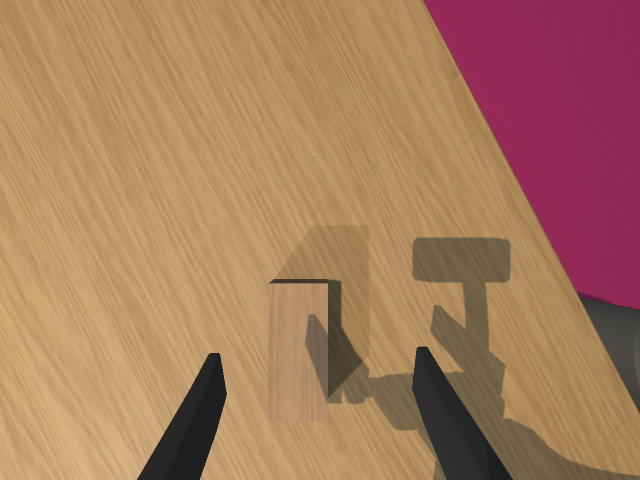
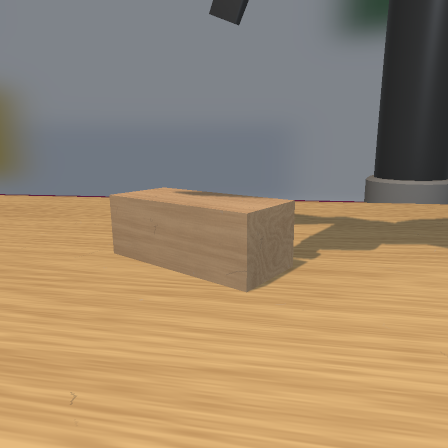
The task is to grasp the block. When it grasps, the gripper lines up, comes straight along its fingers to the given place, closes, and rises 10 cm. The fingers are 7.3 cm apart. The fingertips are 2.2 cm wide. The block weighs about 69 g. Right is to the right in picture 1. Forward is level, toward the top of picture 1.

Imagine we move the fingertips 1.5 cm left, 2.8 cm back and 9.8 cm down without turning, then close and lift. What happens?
It's held firmly, and lifts cleanly.

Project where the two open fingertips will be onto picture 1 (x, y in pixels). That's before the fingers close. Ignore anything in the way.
(239, 364) and (350, 360)

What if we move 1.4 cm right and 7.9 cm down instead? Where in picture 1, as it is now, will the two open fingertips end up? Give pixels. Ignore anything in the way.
(280, 328) and (400, 324)

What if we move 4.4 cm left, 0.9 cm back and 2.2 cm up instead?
(67, 428) and (297, 420)
